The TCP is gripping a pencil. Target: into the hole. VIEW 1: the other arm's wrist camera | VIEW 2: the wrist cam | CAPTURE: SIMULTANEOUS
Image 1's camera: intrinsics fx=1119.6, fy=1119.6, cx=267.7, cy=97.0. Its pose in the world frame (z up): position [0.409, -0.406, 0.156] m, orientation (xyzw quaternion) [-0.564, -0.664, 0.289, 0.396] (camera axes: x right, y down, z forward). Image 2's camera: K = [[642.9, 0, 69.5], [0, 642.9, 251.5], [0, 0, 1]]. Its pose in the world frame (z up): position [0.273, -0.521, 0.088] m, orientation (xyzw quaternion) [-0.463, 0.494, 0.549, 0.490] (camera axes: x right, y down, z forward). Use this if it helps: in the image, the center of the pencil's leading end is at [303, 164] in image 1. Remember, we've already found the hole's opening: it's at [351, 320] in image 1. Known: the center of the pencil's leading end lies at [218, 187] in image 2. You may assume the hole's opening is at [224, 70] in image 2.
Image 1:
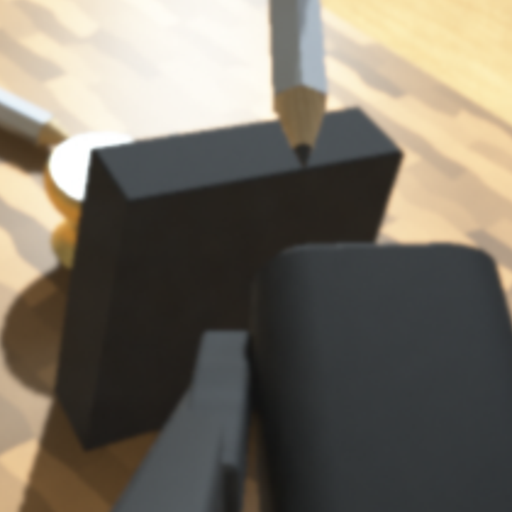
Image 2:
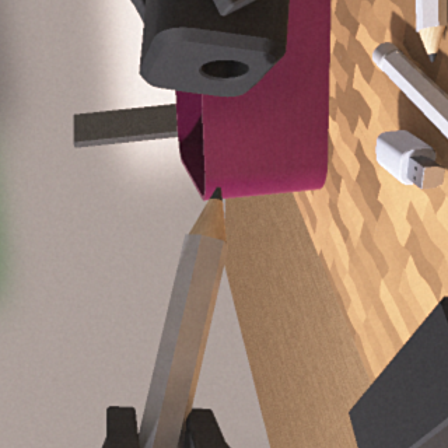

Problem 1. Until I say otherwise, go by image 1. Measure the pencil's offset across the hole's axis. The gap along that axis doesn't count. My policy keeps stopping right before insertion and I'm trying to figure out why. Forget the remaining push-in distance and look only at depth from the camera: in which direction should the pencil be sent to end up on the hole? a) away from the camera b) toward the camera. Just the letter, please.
a
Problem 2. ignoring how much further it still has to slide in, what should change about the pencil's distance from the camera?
make it farther
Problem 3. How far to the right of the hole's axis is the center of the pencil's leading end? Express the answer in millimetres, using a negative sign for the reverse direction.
-3
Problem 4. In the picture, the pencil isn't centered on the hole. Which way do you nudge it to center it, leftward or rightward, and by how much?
Rightward, 3 mm
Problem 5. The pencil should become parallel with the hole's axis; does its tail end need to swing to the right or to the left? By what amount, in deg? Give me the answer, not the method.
3° left
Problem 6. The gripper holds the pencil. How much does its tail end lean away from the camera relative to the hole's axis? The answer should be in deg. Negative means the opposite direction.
-7
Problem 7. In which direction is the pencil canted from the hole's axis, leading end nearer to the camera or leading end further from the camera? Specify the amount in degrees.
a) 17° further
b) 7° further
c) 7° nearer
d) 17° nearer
b
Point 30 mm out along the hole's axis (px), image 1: [325, 146]
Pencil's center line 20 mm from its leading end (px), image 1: [297, 56]
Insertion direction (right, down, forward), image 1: [0.07, 0.69, -0.72]
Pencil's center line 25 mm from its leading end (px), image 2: [191, 308]
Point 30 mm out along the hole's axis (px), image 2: [213, 209]
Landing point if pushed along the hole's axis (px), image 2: [228, 64]
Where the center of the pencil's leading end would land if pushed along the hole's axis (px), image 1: [324, 320]
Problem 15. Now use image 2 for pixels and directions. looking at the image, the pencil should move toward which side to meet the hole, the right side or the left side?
the left side
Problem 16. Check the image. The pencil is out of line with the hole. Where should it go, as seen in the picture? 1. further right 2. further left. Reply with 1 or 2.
2
